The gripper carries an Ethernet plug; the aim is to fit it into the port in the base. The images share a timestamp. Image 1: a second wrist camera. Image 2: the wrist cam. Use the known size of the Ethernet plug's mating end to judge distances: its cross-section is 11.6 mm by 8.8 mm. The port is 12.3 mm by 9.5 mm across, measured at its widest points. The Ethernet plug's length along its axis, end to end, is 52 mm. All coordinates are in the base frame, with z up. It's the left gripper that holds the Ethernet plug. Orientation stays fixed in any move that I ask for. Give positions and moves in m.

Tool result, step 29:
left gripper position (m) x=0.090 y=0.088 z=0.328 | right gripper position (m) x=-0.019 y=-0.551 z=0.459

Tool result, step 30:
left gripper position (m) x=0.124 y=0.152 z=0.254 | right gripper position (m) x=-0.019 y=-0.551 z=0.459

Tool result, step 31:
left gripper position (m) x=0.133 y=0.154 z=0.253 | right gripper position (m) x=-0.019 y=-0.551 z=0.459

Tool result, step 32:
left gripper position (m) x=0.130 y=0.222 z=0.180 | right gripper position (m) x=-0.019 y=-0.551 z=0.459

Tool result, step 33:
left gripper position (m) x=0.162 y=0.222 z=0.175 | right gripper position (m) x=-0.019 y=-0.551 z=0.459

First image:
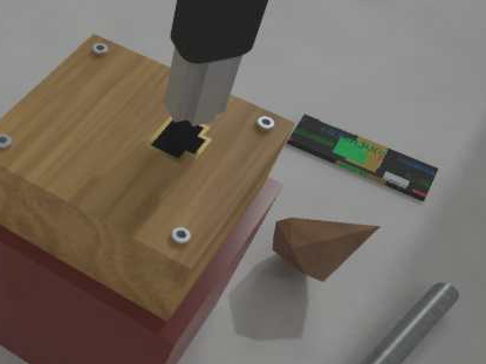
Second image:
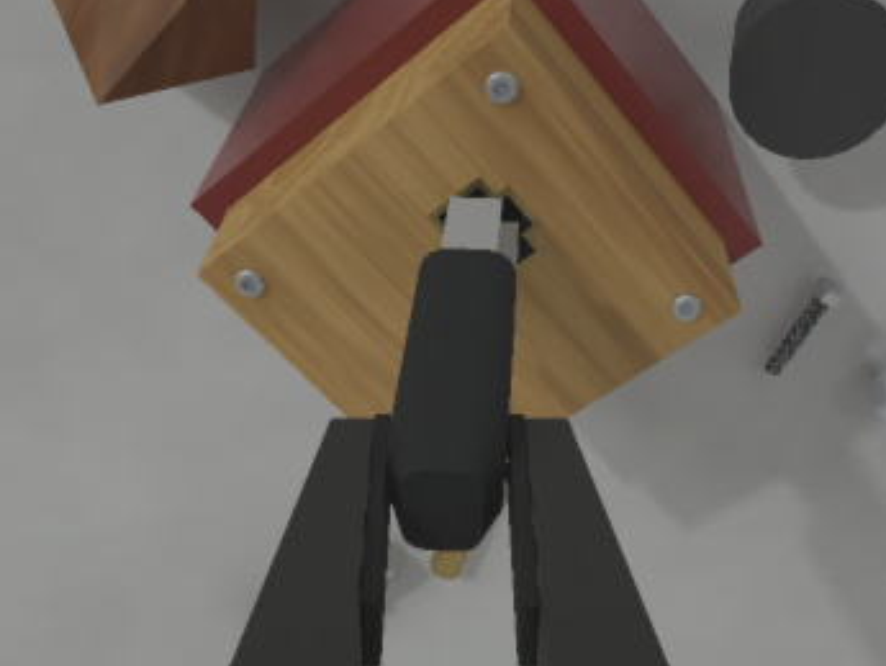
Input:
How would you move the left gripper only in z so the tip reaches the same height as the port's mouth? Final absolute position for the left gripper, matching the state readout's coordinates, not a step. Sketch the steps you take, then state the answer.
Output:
Now at x=0.162 y=0.222 z=0.175
Move by x=0.000 y=0.000 z=-0.006
x: 0.162 + 0.000 = 0.162
y: 0.222 + 0.000 = 0.222
z: 0.175 - 0.006 = 0.169
Final answer: x=0.162 y=0.222 z=0.169
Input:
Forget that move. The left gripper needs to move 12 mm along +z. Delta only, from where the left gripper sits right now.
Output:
x=0.000 y=0.000 z=0.012
